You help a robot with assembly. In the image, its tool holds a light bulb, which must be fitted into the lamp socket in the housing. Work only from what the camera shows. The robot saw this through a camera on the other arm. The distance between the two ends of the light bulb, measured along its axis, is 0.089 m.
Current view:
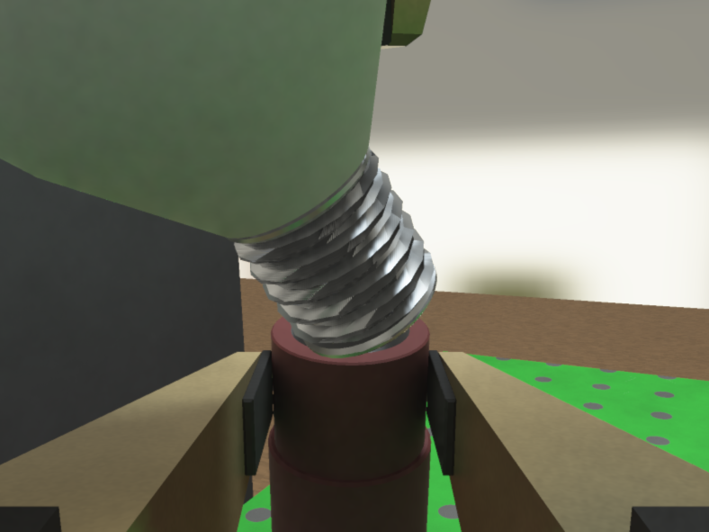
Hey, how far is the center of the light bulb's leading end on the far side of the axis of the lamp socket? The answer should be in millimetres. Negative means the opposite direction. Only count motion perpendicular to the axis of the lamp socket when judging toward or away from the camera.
-32
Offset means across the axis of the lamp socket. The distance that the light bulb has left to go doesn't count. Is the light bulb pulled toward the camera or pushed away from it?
pulled
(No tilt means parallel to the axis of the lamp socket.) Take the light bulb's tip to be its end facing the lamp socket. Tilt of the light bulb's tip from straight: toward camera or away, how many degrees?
Away, 18°
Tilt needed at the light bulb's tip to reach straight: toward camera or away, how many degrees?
Toward, 18°
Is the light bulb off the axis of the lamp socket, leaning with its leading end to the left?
no
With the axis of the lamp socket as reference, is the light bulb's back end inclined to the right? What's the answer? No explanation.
no
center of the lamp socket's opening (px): x=350, y=328
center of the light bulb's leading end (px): x=369, y=303
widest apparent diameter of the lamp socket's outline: 118 px
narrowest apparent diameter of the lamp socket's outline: 47 px
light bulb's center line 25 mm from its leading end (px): x=293, y=184
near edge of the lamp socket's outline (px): x=349, y=353
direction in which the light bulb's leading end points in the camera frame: [0.46, 0.72, 0.51]
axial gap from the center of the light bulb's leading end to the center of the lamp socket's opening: 18 mm
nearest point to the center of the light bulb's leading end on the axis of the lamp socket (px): x=350, y=249
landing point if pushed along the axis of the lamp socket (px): x=367, y=400
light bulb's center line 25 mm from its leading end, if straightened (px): x=371, y=151
